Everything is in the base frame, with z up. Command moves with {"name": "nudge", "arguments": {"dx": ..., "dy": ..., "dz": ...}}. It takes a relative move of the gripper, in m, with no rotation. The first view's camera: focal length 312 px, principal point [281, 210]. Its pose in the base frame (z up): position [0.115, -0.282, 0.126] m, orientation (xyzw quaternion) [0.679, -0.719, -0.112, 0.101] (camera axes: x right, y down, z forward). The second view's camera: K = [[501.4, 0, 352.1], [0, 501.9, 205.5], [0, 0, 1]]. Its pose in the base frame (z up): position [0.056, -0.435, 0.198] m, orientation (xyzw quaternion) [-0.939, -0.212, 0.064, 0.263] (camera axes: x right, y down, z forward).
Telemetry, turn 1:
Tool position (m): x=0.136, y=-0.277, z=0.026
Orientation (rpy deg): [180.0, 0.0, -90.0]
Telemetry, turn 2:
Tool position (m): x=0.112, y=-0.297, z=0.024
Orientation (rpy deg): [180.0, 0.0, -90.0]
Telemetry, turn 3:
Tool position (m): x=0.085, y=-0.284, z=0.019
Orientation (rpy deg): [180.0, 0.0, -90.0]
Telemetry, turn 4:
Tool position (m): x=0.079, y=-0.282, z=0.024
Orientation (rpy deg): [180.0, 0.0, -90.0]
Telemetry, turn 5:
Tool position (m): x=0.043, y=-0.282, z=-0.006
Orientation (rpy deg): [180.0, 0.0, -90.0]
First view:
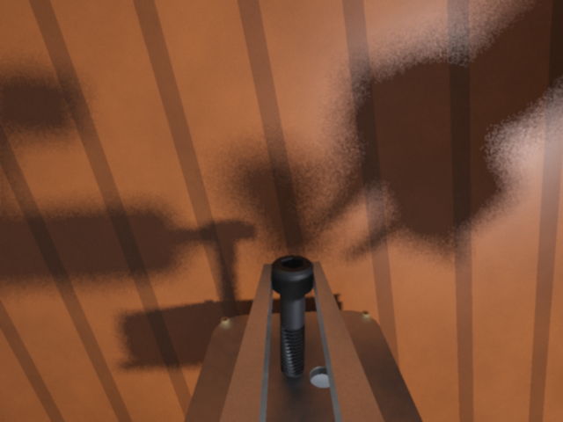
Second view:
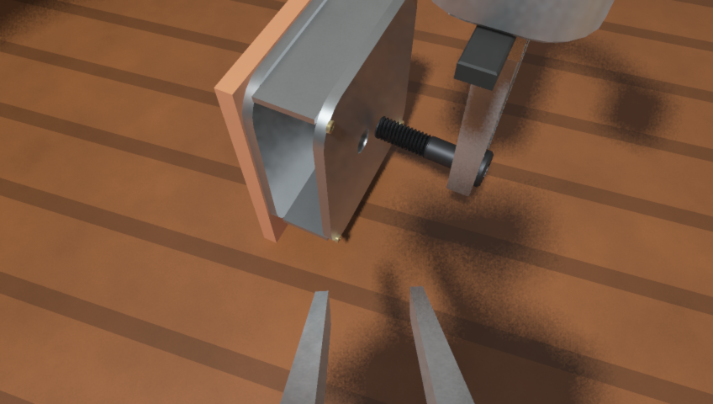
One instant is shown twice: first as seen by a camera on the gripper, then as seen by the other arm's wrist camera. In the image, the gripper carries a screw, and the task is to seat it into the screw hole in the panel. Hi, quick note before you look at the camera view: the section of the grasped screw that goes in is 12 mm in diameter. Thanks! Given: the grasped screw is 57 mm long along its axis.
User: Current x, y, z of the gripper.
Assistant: x=0.043, y=-0.282, z=-0.006
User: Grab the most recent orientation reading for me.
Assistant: [180.0, 0.0, -90.0]
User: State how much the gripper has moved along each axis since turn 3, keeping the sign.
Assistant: x=-0.042, y=0.002, z=-0.025
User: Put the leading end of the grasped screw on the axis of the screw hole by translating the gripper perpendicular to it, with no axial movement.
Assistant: {"name": "nudge", "arguments": {"dx": 0.000, "dy": -0.014, "dz": 0.003}}
